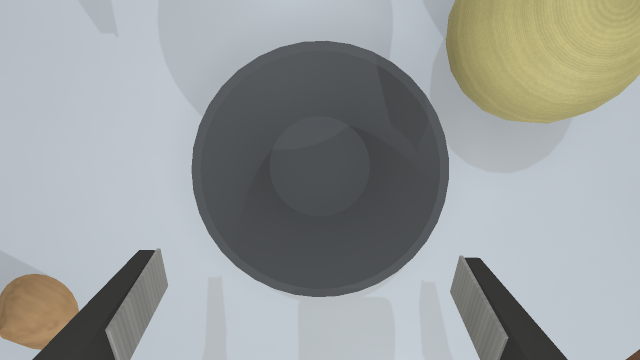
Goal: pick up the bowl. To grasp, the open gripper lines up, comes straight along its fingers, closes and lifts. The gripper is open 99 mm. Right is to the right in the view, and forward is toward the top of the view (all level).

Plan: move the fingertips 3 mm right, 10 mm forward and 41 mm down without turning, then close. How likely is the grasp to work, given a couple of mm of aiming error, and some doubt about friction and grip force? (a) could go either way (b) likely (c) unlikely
a

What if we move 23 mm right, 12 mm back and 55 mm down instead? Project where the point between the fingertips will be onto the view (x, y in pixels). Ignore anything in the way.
(359, 252)

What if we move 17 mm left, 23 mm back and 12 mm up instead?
(255, 355)

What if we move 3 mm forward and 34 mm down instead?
(311, 233)
